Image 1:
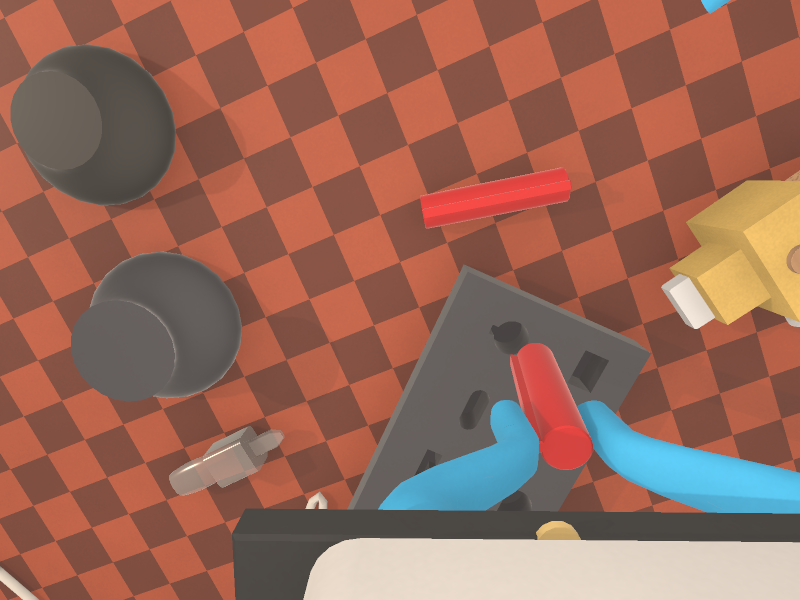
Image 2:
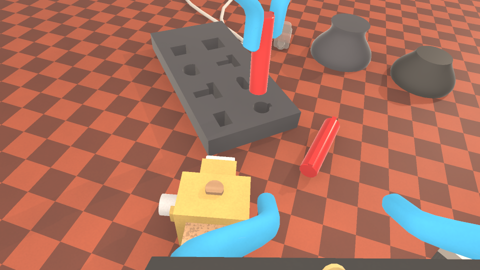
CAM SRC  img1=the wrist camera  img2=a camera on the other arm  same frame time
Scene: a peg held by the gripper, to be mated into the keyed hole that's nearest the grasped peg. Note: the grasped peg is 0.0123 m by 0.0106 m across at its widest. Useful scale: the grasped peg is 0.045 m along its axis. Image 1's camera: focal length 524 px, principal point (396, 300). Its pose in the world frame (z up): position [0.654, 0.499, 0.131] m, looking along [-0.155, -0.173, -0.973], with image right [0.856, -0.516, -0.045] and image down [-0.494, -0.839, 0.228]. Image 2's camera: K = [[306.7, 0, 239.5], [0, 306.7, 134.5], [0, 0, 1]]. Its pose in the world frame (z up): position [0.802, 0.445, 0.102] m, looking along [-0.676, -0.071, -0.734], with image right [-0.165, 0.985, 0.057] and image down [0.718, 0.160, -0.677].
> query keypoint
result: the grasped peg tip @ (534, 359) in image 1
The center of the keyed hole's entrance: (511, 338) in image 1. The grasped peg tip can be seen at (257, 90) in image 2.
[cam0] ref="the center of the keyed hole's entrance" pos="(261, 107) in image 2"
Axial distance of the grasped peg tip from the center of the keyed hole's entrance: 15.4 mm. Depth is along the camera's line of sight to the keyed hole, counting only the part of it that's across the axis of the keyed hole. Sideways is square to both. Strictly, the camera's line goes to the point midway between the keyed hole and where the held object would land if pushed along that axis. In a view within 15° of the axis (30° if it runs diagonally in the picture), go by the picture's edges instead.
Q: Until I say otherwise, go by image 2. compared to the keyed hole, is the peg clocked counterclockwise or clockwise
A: counterclockwise
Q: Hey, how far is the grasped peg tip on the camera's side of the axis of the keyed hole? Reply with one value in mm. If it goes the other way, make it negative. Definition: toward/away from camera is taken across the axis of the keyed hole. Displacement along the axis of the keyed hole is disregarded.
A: 3
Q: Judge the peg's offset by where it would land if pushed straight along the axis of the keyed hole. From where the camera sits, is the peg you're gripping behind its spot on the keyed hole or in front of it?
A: In front
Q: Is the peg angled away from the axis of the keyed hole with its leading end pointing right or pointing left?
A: Right
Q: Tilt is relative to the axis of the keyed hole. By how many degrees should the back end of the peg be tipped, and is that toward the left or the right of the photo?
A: 2°, toward the right.
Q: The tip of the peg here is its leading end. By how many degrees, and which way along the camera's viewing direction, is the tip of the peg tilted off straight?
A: 5° toward the camera
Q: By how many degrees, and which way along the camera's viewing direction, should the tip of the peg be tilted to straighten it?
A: 5° away from the camera
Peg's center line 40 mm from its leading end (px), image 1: (562, 435)
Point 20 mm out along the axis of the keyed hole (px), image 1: (523, 359)
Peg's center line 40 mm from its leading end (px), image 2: (263, 25)
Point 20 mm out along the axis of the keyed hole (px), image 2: (265, 82)
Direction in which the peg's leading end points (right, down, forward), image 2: [-0.03, 0.75, 0.67]
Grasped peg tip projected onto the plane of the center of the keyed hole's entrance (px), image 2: (255, 109)
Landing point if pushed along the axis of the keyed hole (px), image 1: (524, 343)
